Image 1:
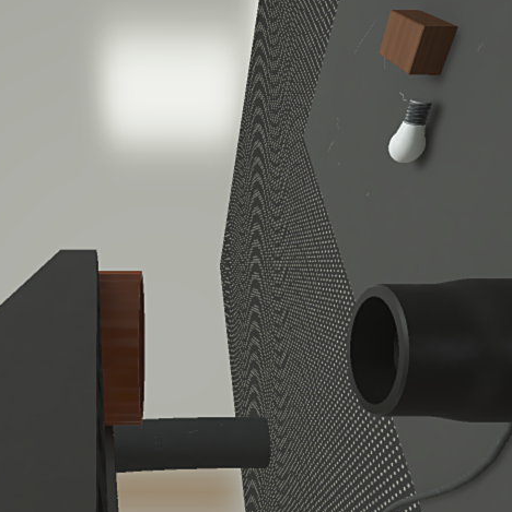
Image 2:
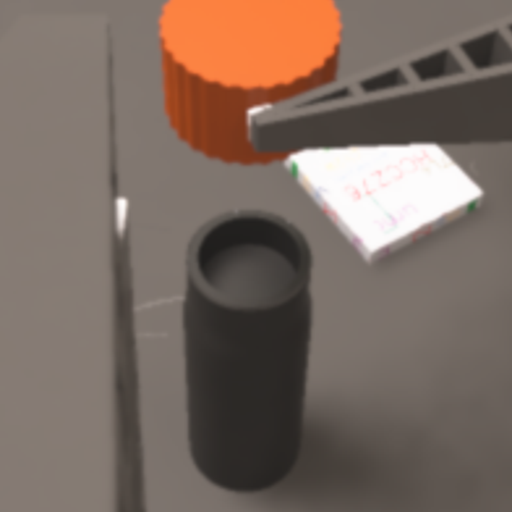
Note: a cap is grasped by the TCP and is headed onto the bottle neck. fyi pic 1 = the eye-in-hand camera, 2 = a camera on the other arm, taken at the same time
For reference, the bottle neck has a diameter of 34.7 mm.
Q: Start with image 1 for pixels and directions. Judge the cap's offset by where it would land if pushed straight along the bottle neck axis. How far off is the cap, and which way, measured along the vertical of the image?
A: 0.6 mm toward the top
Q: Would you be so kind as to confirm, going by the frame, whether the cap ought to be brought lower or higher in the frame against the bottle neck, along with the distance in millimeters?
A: Lower, 0.6 mm
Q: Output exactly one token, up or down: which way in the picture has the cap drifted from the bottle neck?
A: up
